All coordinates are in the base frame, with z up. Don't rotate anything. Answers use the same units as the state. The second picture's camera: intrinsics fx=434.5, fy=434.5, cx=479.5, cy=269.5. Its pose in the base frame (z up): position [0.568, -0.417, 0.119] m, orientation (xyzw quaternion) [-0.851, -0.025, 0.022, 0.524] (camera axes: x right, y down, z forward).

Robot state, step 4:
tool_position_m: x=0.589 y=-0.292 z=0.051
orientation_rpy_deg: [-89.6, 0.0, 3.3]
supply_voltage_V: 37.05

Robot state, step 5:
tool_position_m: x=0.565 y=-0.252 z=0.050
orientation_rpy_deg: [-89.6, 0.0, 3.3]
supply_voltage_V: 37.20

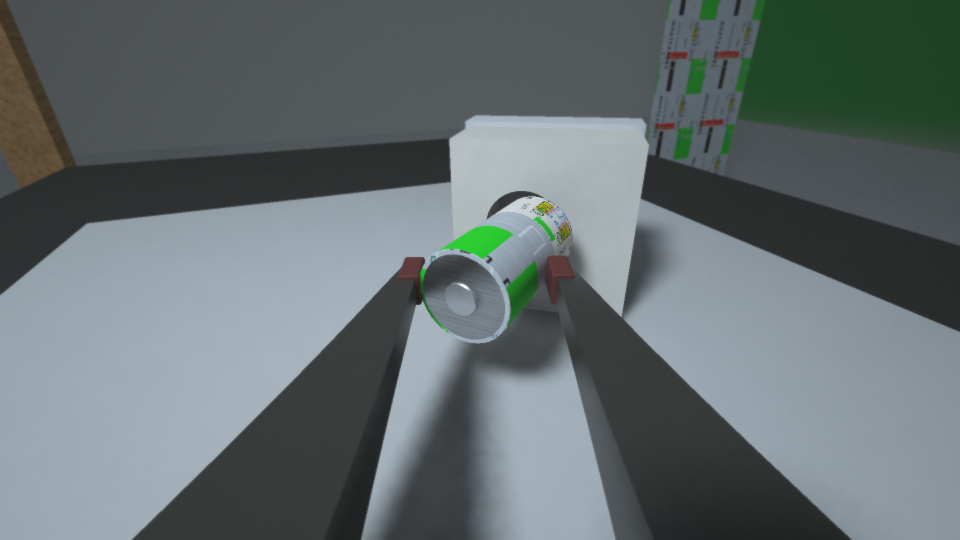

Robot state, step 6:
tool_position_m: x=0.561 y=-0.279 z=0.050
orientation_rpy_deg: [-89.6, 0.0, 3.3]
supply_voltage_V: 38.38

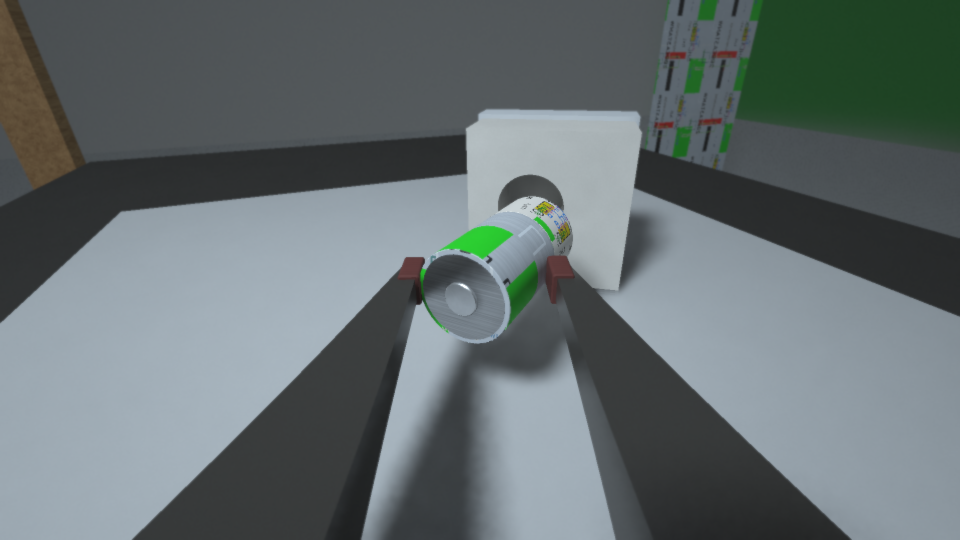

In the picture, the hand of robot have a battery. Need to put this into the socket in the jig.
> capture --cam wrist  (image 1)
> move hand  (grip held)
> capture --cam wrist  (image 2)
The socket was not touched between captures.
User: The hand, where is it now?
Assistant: x=0.561 y=-0.279 z=0.050
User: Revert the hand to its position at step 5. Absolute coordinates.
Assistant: x=0.565 y=-0.252 z=0.050
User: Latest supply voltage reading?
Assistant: 38.38 V
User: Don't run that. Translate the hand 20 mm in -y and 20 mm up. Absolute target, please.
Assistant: x=0.561 y=-0.299 z=0.070
